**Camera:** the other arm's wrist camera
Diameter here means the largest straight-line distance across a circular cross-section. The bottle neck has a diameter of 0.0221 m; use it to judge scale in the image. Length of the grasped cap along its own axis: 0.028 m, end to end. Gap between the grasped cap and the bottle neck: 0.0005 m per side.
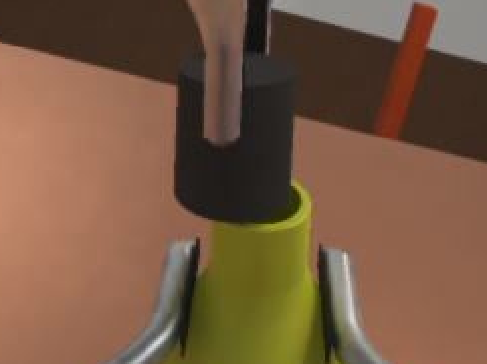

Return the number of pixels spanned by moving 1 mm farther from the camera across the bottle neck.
2.7

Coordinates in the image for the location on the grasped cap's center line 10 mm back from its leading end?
(234, 145)

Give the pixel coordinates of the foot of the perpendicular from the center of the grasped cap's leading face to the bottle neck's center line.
(261, 193)

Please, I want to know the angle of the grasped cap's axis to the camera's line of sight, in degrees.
61°

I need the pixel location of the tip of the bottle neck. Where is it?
(261, 197)

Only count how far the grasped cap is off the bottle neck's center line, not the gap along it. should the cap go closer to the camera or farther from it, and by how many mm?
closer to the camera, 1.3 mm

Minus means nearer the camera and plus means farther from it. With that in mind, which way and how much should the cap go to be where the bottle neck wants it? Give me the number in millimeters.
-1.3 mm

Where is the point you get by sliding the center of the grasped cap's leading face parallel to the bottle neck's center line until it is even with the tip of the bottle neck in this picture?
(232, 193)

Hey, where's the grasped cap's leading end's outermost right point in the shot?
(290, 191)

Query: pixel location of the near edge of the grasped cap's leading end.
(229, 223)

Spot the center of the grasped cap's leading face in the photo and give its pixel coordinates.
(232, 188)

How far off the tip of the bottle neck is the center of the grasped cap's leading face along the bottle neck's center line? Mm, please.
1.1 mm

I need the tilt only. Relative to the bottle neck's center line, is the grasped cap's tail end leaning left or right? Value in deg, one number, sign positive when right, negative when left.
0

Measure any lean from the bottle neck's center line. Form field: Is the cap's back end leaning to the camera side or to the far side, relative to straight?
The back end leans 3° to the far side.

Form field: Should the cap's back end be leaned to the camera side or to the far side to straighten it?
The back end should be leaned 3° to the camera side.

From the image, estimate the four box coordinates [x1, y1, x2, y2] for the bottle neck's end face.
[213, 171, 308, 228]
